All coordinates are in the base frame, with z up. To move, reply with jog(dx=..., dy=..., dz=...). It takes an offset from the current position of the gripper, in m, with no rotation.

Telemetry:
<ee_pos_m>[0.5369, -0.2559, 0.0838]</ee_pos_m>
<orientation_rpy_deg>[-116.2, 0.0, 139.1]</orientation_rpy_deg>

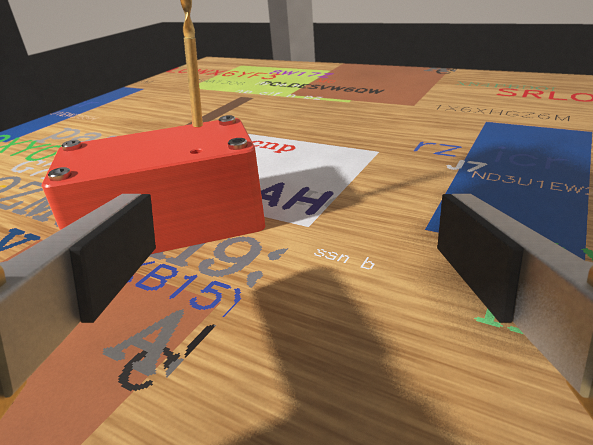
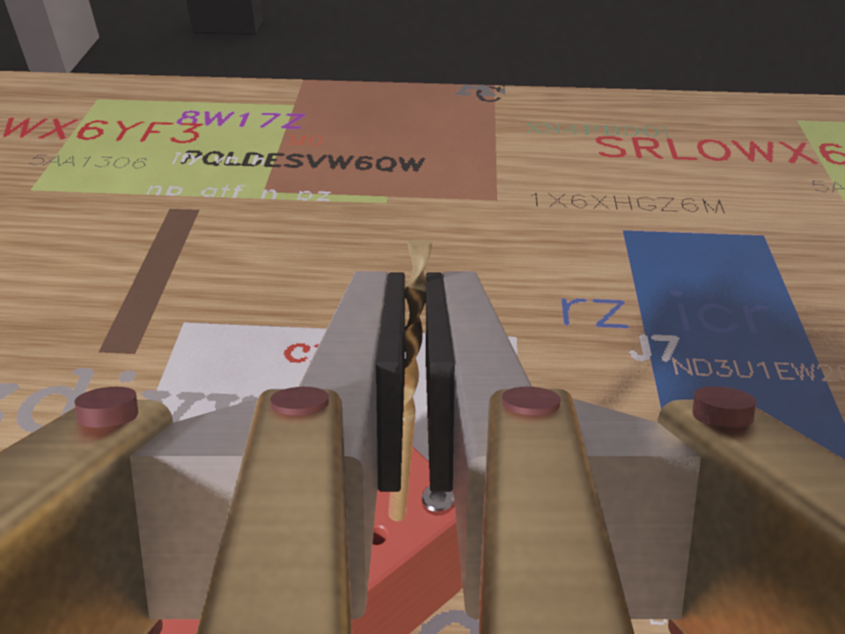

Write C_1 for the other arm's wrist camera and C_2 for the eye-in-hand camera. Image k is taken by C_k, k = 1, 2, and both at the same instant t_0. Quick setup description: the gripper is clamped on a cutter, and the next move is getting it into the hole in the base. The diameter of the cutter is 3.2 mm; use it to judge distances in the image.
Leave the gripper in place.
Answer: jog(dx=0.0000, dy=0.0000, dz=0.0000)
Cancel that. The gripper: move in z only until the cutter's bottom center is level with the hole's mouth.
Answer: jog(dx=0.0000, dy=0.0000, dz=-0.0096)
